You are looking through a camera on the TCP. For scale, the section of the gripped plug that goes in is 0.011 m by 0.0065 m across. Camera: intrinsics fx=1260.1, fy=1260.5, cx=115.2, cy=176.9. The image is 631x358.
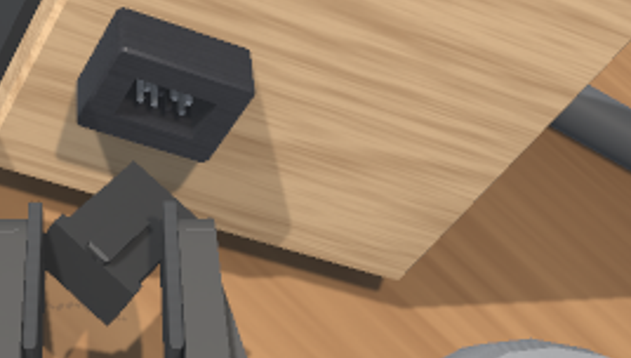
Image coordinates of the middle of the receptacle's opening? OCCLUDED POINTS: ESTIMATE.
x=165, y=109
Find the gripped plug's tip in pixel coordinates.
x=155, y=203
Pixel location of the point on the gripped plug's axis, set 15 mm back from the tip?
x=93, y=262
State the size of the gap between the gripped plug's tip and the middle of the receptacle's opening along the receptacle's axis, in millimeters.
12.3 mm
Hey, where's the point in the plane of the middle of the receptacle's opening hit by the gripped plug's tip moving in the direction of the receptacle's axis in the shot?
x=152, y=134
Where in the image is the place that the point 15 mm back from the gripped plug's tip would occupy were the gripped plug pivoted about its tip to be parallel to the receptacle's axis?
x=159, y=298
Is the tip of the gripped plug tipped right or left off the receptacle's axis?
right
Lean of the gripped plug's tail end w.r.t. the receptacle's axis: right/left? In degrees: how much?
left, 30 degrees
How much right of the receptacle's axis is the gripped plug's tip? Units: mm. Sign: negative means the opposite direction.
-1.8
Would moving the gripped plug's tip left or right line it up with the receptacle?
right
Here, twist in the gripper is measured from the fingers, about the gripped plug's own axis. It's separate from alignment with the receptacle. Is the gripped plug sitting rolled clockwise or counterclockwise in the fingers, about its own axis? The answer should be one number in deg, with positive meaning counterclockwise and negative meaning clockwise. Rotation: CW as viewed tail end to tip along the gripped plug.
-31
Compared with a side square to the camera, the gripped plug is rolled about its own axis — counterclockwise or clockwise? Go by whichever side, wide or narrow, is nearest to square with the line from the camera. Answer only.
counterclockwise
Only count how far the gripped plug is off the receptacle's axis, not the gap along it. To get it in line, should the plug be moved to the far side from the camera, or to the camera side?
To the camera side, 4.5 mm.
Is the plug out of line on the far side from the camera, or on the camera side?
On the far side from the camera, 4.5 mm.
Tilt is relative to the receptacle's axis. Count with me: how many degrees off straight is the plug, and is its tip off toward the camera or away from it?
18 degrees, away from the camera.
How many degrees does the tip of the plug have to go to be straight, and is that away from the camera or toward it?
18°, toward the camera
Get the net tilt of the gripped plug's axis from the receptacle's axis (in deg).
35 degrees
